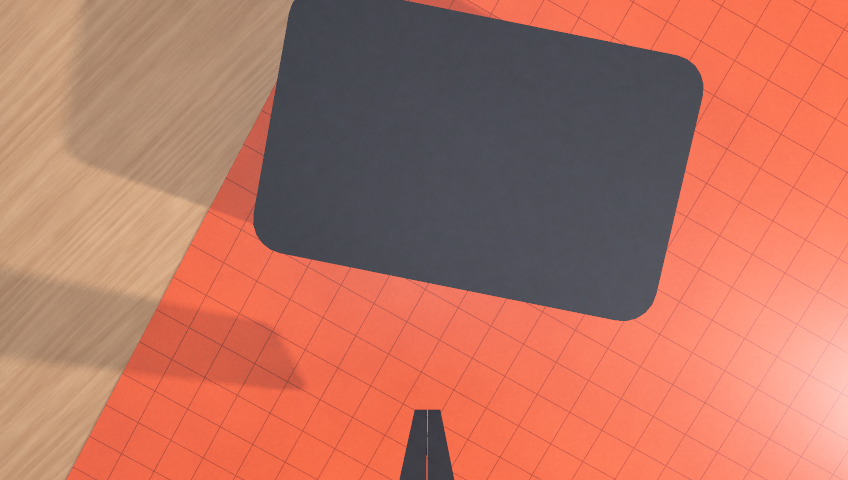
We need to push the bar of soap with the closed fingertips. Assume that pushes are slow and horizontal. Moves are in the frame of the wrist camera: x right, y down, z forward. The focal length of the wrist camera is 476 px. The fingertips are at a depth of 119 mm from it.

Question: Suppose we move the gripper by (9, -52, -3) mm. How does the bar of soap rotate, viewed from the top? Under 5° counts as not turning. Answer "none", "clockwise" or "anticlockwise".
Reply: none

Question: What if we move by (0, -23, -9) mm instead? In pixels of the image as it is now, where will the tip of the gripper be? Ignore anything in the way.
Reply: (427, 347)

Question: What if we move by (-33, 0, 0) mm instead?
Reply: (294, 433)
